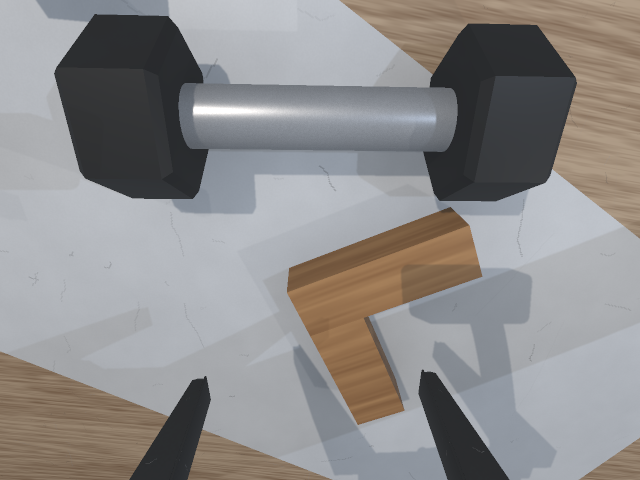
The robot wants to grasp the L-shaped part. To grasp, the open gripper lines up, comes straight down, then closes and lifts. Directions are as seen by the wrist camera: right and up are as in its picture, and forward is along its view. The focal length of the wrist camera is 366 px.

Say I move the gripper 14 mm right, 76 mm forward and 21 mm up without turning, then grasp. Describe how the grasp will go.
It's held firmly, and lifts cleanly.
